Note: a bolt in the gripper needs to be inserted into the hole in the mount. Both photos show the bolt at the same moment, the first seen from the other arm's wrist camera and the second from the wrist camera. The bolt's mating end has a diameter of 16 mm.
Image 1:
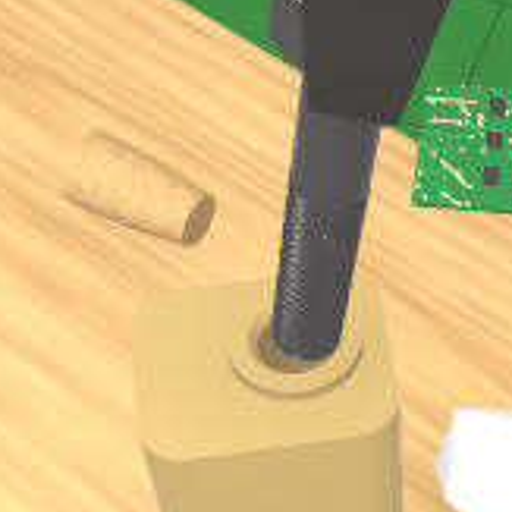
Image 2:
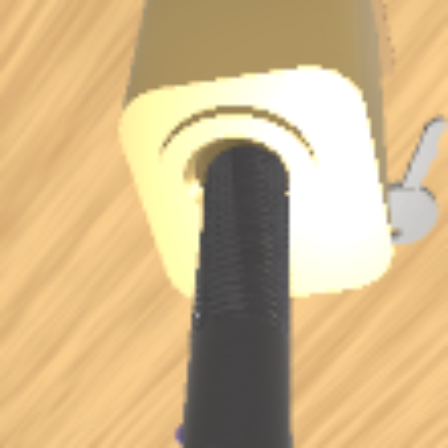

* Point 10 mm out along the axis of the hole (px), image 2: [233, 213]
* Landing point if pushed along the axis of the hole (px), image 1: [307, 344]
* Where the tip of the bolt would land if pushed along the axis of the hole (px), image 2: [247, 166]
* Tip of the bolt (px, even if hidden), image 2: [246, 179]
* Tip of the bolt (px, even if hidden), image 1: [306, 333]
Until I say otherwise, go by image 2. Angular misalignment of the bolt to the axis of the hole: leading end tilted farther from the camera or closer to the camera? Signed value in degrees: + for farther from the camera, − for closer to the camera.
+9
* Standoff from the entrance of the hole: 3.9 mm
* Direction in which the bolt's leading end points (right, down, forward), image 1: [-0.13, 0.56, 0.82]
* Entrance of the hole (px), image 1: [293, 336]
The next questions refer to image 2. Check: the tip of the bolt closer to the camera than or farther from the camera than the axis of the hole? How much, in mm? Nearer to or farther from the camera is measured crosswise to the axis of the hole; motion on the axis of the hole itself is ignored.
Closer, 3.3 mm
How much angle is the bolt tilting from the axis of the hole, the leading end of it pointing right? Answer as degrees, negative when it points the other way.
-1
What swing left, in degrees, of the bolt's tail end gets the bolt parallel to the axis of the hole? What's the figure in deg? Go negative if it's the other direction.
+1
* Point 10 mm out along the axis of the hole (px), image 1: [290, 308]
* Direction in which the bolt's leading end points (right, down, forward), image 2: [0.05, -0.41, 0.91]
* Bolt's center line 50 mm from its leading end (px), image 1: [329, 183]
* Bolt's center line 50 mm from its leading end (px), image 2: [240, 344]
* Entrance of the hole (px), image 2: [236, 178]
